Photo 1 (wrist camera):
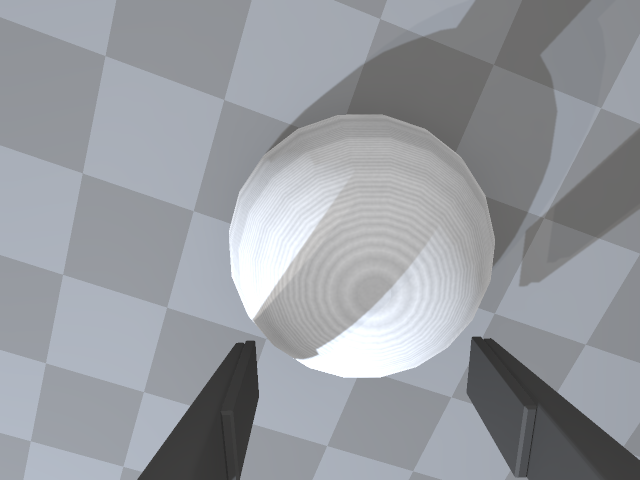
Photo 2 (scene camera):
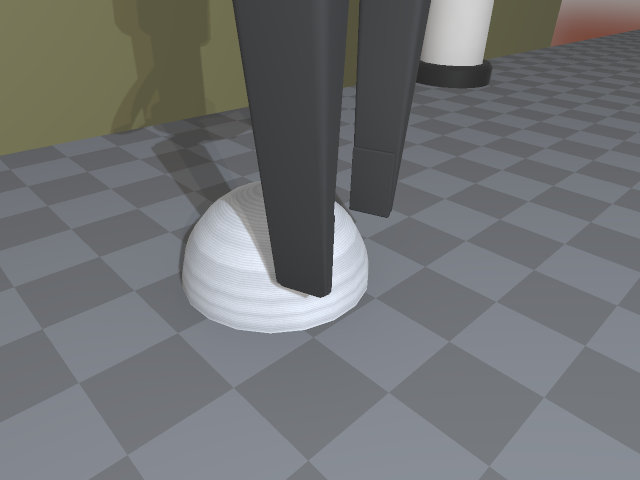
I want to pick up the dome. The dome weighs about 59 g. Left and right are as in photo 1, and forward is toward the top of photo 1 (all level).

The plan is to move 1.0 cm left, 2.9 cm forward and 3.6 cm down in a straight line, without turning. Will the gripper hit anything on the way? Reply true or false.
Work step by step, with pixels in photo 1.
Path of the gripper's tip: (362, 366) to (321, 225)
Height above the table: 2.0 cm to -1.7 cm
After 0.4 cm, a finger hits the dome at (465, 322).
Answer: true
